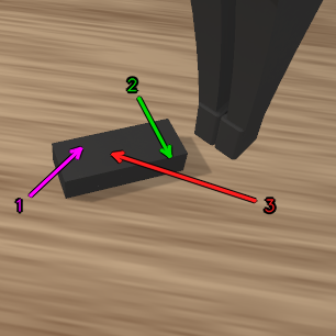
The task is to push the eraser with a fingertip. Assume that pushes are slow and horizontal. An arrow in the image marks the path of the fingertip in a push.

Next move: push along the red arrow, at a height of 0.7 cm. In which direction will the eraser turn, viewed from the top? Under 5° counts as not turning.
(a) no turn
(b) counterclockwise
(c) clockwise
b
